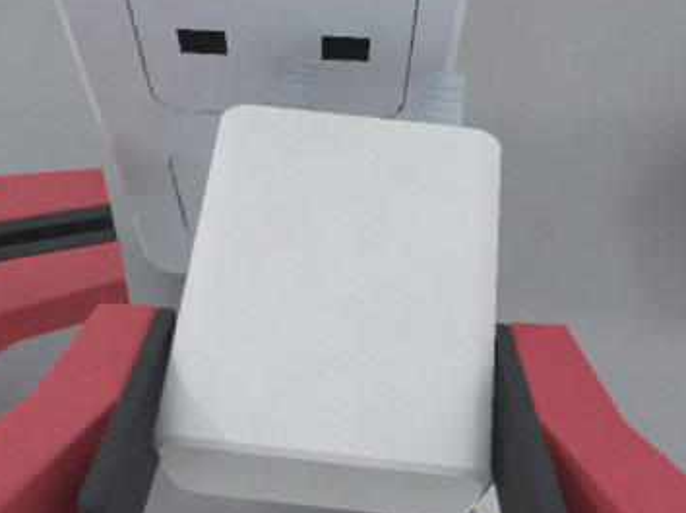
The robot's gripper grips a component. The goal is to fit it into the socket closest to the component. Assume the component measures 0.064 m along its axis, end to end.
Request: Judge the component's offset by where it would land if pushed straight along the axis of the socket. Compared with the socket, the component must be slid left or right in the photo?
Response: Left
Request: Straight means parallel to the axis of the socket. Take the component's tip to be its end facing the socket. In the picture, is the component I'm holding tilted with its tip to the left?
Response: No
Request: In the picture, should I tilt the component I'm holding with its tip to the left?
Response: Yes
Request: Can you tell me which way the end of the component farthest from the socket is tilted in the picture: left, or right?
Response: Left
